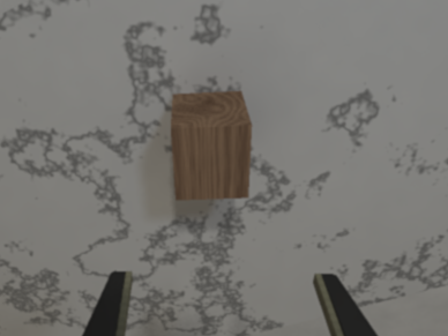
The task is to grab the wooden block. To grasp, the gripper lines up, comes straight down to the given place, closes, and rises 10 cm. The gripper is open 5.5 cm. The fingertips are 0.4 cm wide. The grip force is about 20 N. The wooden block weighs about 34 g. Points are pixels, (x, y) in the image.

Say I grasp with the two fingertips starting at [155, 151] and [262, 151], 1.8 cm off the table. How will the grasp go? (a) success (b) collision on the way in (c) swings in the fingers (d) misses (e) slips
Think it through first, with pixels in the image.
Way in: clear.
The fingers overlap it by 2.1 cm from their tips.
Width at the pads: 3.5 cm
Once gripped, the pads press on it head-on.
Weight: about 34 g
Center of mass: [209, 144], 0.5 cm horizontally from the middle of where it's gripped
The pads can hold that.
Answer: a
